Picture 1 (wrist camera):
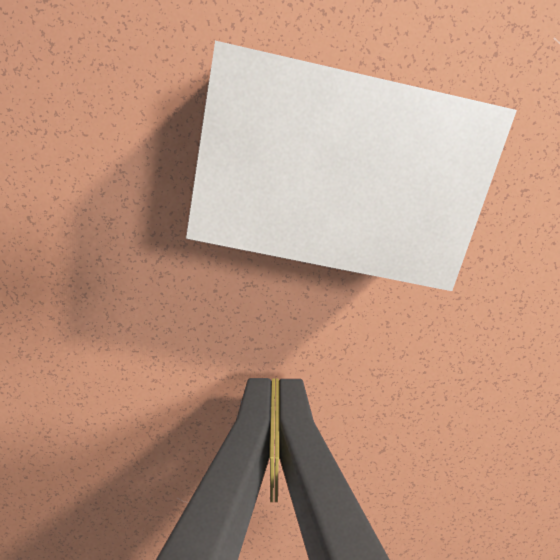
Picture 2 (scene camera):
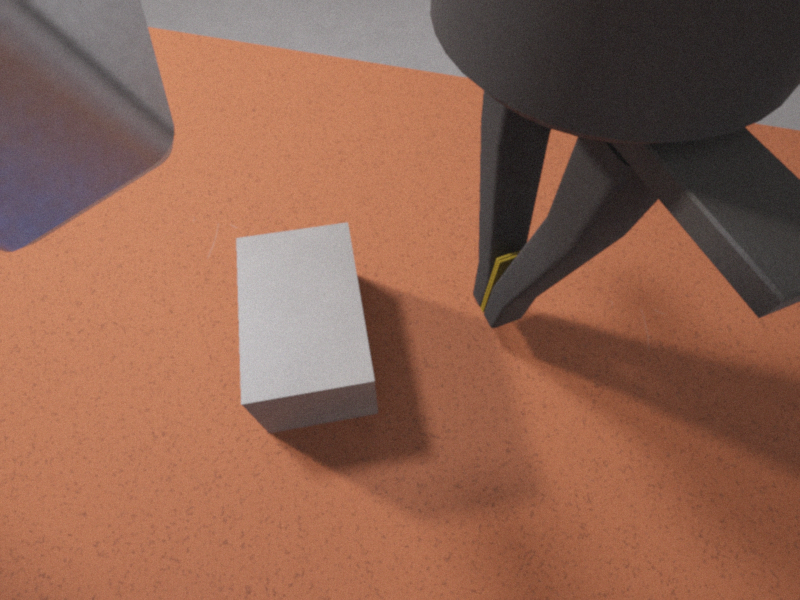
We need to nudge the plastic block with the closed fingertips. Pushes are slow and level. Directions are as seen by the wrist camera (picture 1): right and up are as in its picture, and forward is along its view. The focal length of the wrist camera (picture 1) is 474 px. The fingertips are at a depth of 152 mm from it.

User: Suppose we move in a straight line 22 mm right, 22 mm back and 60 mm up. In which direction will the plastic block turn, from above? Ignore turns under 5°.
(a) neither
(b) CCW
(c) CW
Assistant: b
